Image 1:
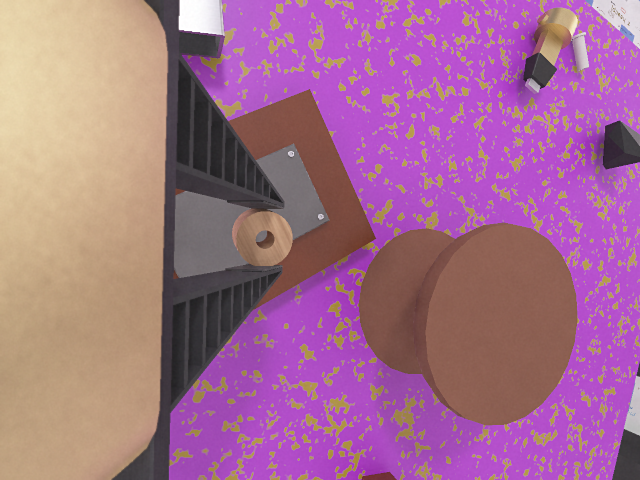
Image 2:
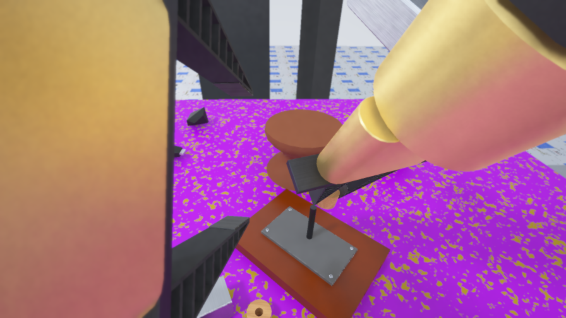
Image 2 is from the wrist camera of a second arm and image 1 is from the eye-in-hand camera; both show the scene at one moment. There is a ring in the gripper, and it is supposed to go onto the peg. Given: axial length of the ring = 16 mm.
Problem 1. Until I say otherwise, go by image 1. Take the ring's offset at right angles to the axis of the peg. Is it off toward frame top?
No
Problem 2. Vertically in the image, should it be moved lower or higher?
Higher
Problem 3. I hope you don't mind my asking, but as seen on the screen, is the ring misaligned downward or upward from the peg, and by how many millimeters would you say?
Downward, 8 mm
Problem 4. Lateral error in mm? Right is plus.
-6 mm
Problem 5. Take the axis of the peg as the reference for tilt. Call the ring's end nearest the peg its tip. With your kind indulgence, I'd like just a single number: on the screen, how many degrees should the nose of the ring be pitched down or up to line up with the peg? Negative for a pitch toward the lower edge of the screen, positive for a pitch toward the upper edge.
-9.3°
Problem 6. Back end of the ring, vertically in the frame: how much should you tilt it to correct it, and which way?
9.3°, up
